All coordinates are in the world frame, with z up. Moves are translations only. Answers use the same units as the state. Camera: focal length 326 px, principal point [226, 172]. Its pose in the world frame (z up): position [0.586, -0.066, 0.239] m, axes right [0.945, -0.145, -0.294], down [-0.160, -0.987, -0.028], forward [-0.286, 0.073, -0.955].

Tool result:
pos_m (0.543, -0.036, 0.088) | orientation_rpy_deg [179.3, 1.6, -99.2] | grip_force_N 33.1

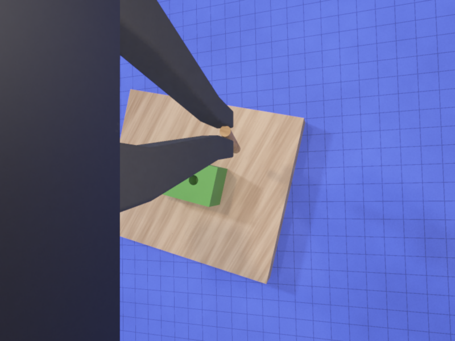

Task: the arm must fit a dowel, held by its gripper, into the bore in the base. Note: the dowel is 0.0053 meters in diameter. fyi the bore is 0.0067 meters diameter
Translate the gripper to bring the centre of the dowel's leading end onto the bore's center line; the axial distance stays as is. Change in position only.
(-0.037, -0.012, 0.000)
